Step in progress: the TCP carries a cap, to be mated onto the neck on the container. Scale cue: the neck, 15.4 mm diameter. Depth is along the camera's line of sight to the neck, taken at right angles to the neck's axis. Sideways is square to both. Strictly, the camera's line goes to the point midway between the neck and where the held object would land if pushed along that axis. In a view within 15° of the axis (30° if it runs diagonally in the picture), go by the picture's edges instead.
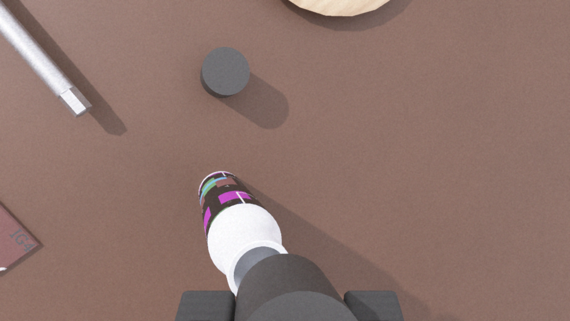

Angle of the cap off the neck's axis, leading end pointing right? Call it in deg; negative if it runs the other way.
5
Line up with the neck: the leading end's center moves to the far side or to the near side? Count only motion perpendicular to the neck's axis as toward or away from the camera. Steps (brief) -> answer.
Leading end at (284, 301), neck at (260, 272)
Gap along the axis ≈ 11.6 mm
Pushed straight on, it lands at (271, 278)
Its miss has a component of 9.8 px to the far side
Scale that way ≈ 3.96 px/mm
Offset = 9.8 / 3.96 = 2.5 mm
Answer: near side
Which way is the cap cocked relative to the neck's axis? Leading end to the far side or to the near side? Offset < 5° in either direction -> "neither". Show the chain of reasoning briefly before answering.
If it were straight, the cap would be seen about 31° from end-on
It's seen about 21° from end-on
Its back end leans 31 - 21 = 10° to the near side, so its leading end points to the far side
Answer: far side
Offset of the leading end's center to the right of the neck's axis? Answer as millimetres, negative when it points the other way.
1.6
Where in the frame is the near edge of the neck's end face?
(246, 245)
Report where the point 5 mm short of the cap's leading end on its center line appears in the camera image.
(287, 311)
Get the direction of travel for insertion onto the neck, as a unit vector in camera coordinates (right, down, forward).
[-0.27, -0.10, 0.96]
